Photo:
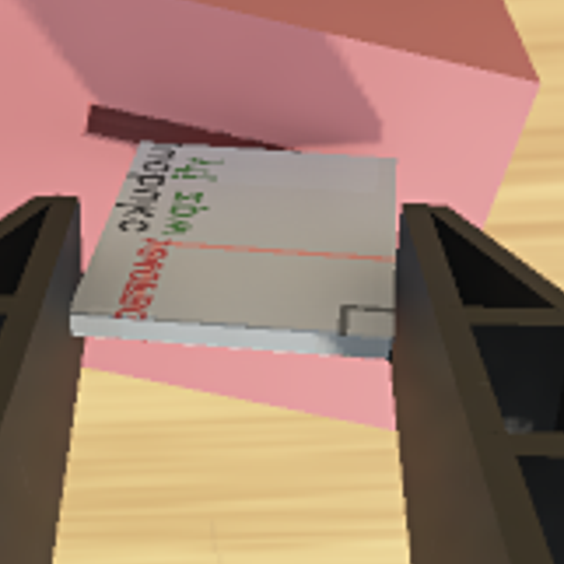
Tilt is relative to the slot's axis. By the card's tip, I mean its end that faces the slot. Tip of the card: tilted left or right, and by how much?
Right by 6°
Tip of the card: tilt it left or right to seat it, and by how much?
Left by 6°
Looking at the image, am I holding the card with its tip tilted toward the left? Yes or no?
No
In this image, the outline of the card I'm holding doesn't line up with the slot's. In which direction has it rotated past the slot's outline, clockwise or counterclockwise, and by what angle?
Counterclockwise, 13°.
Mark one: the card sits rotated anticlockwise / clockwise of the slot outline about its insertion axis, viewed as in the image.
anticlockwise
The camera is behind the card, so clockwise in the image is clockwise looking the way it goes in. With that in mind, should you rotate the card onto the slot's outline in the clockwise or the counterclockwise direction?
Rotate it in the clockwise direction.
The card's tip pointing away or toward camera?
away
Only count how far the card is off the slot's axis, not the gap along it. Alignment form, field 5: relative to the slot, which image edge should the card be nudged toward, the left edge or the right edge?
Left edge
